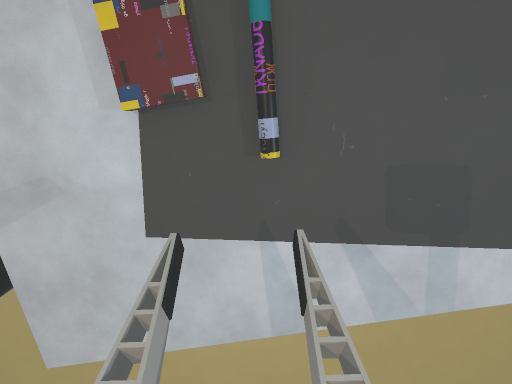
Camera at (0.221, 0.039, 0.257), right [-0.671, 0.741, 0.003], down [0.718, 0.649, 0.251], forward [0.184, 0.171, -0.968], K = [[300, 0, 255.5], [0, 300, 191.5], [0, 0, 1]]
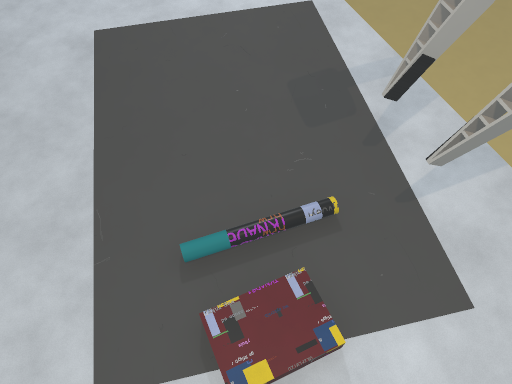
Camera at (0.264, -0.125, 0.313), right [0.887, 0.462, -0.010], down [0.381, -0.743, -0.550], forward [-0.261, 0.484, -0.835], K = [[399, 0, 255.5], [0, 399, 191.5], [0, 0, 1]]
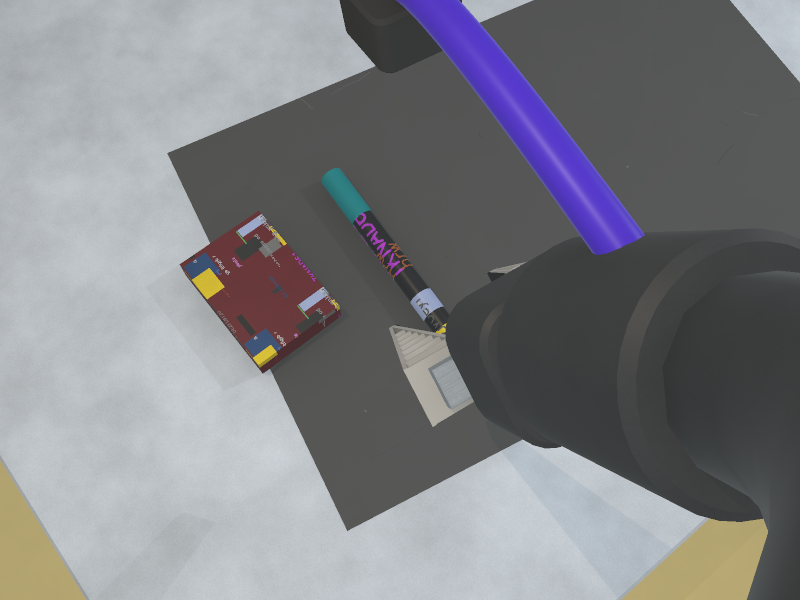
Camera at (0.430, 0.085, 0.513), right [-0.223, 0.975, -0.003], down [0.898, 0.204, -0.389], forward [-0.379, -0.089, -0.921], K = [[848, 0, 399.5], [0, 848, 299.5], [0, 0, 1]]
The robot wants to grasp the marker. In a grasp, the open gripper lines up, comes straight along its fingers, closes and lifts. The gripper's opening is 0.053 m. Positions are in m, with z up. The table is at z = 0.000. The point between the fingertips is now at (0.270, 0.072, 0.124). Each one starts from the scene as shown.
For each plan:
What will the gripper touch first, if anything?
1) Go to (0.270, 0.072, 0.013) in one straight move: Nothing
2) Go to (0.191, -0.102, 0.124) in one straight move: Nothing
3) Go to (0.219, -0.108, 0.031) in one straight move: Nothing
